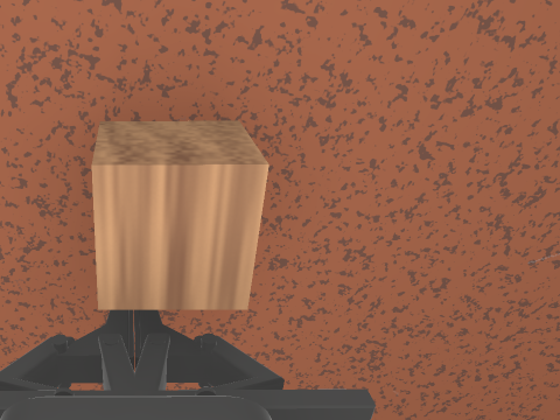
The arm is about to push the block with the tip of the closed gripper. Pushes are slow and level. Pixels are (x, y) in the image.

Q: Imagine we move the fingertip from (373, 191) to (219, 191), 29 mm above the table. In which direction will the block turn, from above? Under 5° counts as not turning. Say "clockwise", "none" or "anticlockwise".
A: anticlockwise
